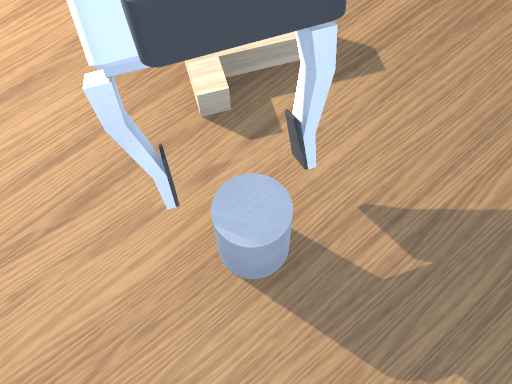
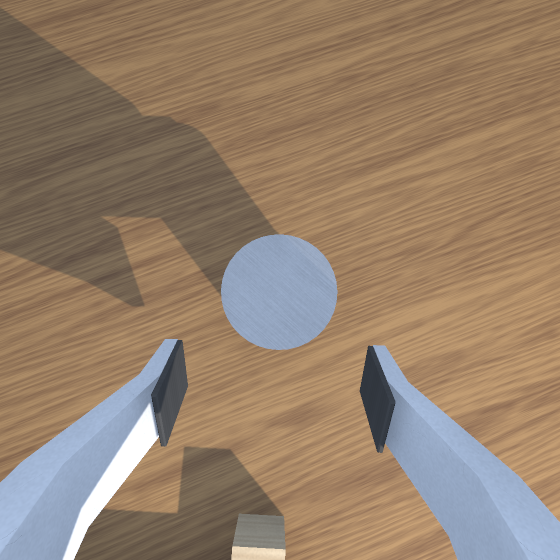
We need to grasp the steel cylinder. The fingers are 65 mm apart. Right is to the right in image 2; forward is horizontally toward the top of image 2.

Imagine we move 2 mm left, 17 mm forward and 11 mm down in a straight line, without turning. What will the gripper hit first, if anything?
Nothing
